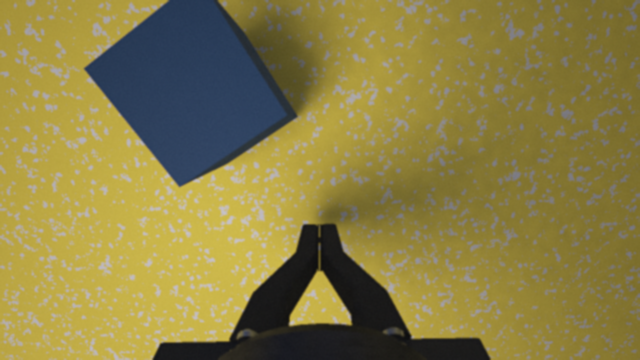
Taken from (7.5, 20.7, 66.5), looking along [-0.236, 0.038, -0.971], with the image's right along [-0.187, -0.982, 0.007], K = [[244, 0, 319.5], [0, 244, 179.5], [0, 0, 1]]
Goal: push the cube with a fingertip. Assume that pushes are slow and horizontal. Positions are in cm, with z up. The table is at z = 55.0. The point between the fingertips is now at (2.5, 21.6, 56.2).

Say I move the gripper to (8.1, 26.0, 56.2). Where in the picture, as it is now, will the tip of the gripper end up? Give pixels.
(189, 130)

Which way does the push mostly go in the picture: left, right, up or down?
left

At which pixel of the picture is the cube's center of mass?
(216, 98)

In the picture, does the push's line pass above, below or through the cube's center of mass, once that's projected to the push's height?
Below it

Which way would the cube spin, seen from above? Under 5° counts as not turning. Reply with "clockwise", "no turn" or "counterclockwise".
clockwise
